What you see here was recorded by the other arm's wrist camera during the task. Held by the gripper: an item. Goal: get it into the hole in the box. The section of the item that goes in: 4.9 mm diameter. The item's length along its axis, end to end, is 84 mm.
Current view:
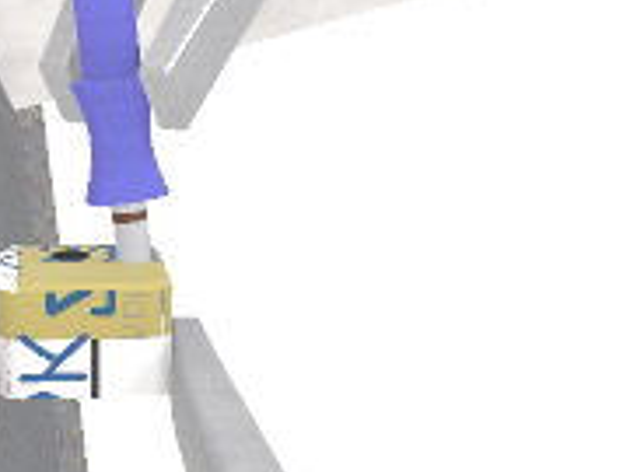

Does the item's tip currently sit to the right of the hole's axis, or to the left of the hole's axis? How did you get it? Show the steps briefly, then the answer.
Tip at x=134, y=259, hole at x=70, y=255
Gap along the axis ≈ 0.5 mm
Pushed straight in, it lands at x=134, y=262
Its miss has a component of 64.5 px to the right
Scale that way ≈ 7.03 px/mm
Offset = 64.5 / 7.03 = 9.2 mm
Answer: right

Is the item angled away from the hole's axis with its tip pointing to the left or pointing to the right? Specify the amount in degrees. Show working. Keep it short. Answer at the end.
Tip at x=134, y=259
30 mm back along its center line: x=108, y=40
If it were straight, that would be at x=137, y=37
The difference has a component of 29.3 px to the left
At about 7.63 px/mm, that's 29.3 / 7.63 = 3.8 mm
Its back end leans asin(3.8 / 30) = 7° that way, so its tip points to the right
Answer: right, 7°

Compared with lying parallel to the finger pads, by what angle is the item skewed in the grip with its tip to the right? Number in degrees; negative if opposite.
+5

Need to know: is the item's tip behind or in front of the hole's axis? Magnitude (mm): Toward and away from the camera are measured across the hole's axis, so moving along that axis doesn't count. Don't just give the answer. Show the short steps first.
Tip at x=134, y=259, hole at x=70, y=255
Gap along the axis ≈ 0.5 mm
Pushed straight in, it lands at x=134, y=262
Its miss has a component of 6.9 px toward the viewer
Scale that way ≈ 1.79 px/mm
Offset = 6.9 / 1.79 = 3.9 mm
Answer: in front, 3.9 mm

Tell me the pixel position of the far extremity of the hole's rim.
x=70, y=250

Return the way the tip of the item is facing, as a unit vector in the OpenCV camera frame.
[0.13, 0.92, 0.37]

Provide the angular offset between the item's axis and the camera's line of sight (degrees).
73°

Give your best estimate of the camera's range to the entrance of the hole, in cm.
16.1 cm
